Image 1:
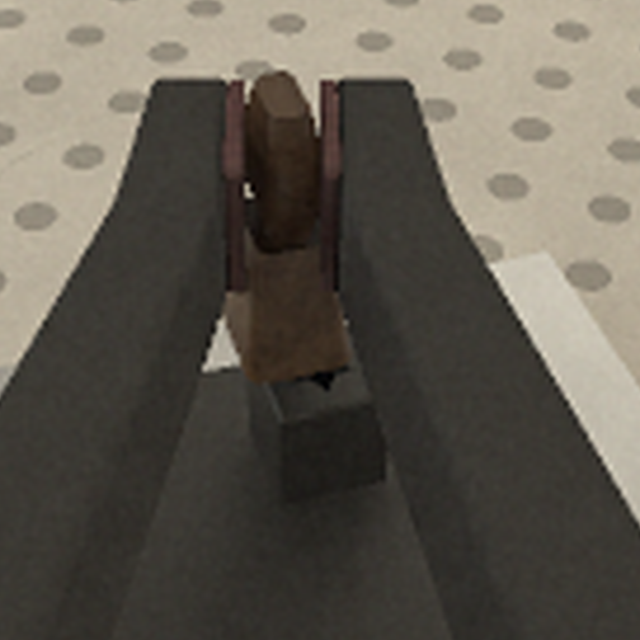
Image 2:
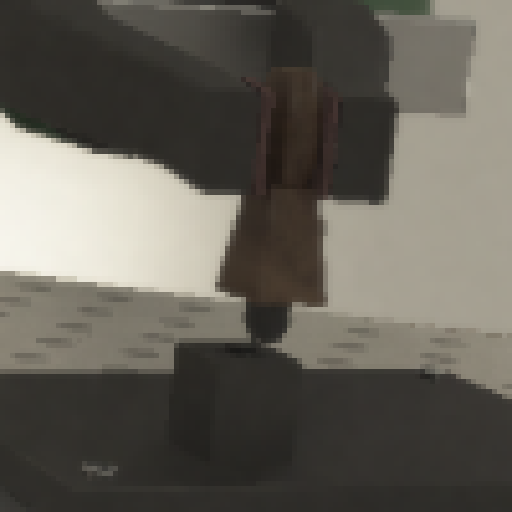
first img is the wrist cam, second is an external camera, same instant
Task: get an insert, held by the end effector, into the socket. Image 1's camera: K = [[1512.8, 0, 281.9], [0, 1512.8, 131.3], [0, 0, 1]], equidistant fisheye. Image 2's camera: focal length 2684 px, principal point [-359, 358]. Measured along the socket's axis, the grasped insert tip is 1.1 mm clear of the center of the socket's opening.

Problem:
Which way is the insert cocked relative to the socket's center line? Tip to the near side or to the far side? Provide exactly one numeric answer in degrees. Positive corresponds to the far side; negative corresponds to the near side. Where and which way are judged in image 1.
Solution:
2

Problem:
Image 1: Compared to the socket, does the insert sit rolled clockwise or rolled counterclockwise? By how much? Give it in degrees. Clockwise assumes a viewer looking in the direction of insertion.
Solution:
Hard to tell from this view: somewhere between 8° clockwise and 21° counterclockwise. A closer look or another angle would help.

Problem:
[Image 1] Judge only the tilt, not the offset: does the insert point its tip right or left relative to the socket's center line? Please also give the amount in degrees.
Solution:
0°
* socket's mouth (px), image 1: [317, 368]
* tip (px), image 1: [284, 369]
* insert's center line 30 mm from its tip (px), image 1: [282, 139]
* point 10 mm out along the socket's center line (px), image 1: [319, 296]
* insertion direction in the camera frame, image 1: [0.00, 0.81, 0.59]
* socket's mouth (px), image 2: [239, 350]
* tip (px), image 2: [265, 341]
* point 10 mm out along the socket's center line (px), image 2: [247, 273]
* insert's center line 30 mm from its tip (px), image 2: [290, 107]
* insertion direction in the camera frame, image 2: [-0.06, 0.97, 0.22]
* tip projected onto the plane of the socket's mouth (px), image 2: [264, 350]
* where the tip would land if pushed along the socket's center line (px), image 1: [284, 377]

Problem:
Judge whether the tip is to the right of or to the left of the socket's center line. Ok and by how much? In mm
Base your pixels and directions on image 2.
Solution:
right, 3 mm

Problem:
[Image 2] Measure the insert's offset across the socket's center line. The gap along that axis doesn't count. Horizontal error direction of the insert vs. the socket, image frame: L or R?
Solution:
R
